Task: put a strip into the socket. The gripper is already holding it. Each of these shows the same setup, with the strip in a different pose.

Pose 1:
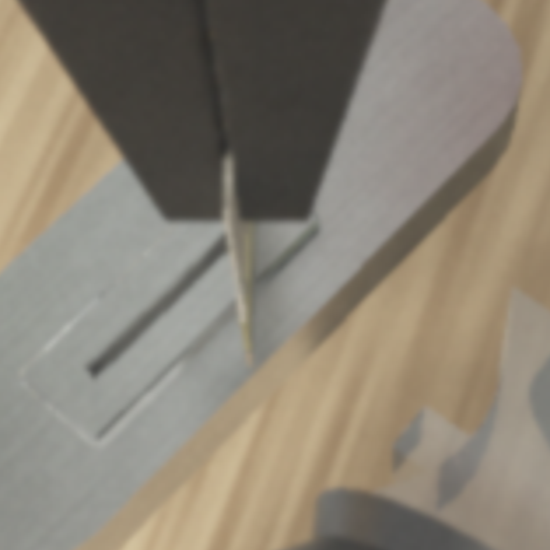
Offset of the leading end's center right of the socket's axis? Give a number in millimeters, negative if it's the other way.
8
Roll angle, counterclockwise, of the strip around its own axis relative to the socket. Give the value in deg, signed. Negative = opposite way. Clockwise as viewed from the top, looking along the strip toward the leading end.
41
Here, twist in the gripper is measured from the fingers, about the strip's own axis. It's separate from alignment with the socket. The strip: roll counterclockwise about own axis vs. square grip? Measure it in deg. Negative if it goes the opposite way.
0
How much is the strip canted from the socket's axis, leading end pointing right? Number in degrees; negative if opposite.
-1
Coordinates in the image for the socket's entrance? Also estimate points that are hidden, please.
(172, 294)

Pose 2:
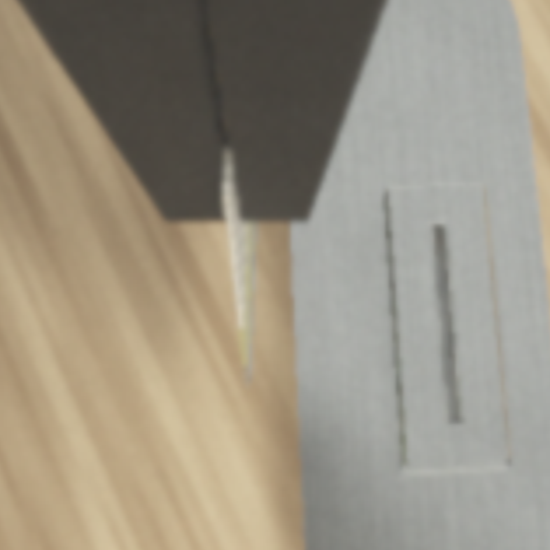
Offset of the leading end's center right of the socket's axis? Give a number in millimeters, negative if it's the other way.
-18
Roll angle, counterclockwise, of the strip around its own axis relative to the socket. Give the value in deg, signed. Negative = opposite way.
-3
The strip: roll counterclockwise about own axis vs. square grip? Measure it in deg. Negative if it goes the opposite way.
0
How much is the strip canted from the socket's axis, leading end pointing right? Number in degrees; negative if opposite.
0
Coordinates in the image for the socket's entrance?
(446, 319)

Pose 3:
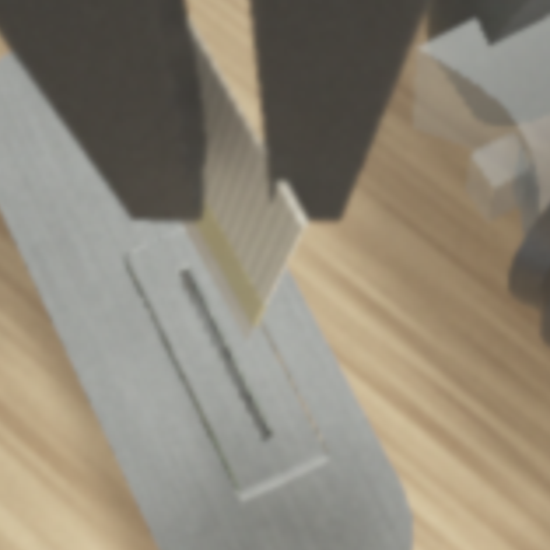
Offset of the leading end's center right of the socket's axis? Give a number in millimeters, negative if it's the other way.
-1
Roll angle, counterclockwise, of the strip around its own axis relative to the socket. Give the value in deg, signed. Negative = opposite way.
4
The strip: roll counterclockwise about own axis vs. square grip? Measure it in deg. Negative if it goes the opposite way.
30
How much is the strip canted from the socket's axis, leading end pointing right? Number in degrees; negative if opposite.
-10
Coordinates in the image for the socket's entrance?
(223, 351)

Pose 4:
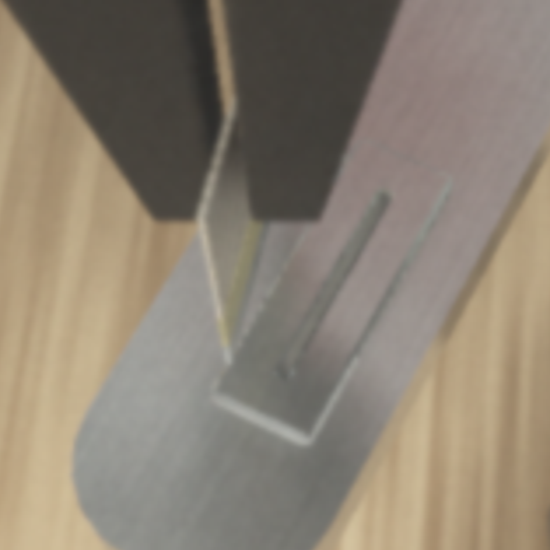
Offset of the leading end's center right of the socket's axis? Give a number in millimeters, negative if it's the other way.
-7
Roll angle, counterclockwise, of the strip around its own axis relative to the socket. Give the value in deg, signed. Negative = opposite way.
14
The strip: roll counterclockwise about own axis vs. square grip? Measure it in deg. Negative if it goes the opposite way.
-13
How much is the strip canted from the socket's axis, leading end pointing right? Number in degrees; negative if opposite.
-1
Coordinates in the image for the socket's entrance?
(334, 281)

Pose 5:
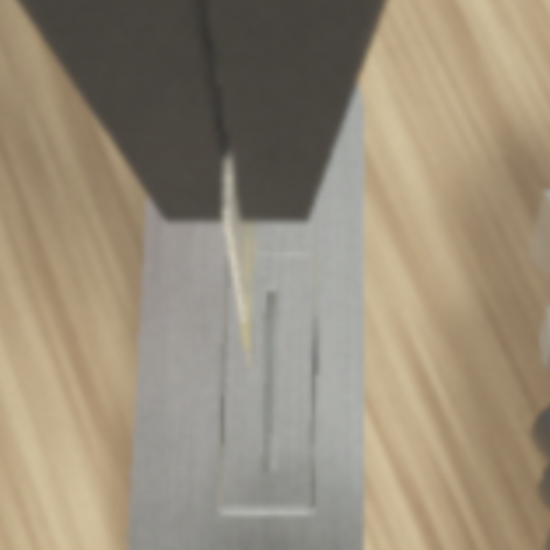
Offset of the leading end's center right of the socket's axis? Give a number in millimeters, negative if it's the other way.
0
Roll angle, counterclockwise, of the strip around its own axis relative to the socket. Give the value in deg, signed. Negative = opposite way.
0
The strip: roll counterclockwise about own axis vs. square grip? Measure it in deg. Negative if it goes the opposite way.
0
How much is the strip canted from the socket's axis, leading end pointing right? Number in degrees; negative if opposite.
0
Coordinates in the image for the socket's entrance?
(268, 377)

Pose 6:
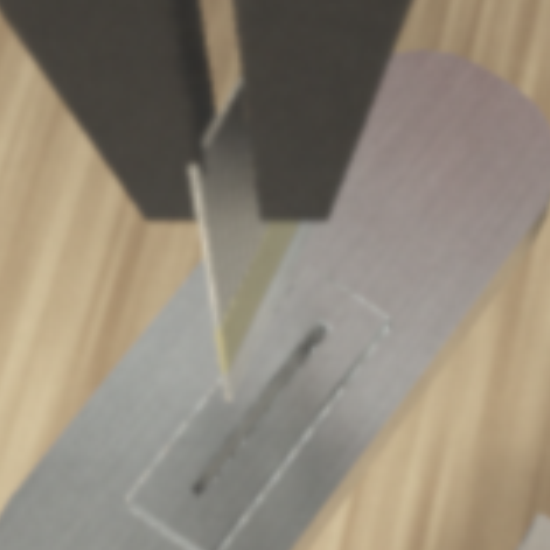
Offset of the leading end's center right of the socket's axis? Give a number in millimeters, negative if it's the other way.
2
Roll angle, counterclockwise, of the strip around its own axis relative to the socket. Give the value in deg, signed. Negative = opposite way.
16
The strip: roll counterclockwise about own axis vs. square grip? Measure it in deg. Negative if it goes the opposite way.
-19
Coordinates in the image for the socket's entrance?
(260, 406)

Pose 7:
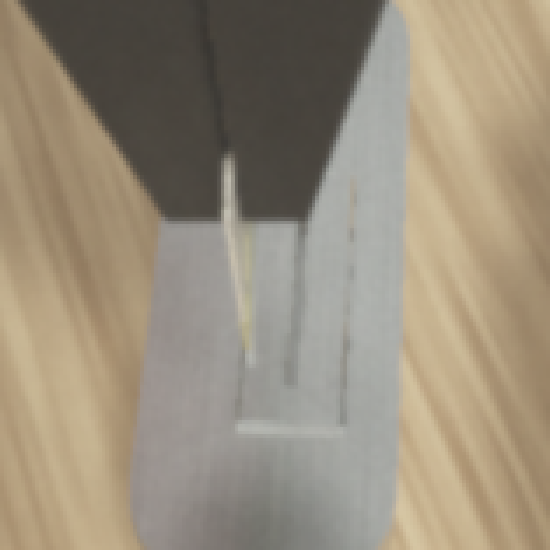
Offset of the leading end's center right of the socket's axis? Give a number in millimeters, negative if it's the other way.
-4
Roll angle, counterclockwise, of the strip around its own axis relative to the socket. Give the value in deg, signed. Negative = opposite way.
2
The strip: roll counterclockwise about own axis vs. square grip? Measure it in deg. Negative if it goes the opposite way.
0
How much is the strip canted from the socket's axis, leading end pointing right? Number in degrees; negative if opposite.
1
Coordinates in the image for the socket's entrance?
(298, 291)

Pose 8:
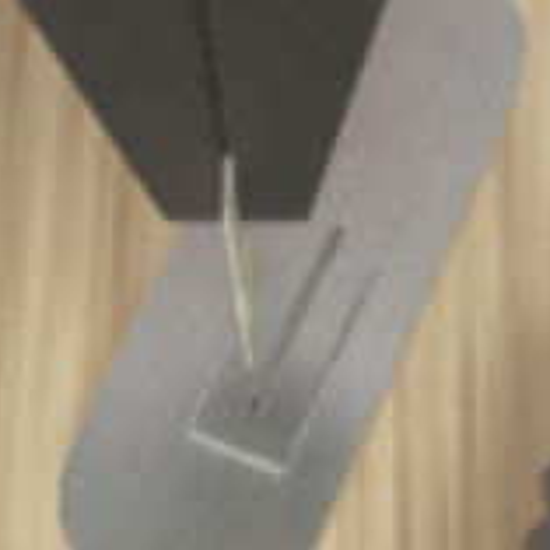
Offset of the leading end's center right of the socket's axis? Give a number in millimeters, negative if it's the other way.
-4
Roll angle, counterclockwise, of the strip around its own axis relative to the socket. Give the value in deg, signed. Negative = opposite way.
23
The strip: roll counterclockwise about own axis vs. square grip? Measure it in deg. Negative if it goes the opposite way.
0
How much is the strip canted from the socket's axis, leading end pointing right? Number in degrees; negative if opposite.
1
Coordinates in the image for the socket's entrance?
(297, 314)
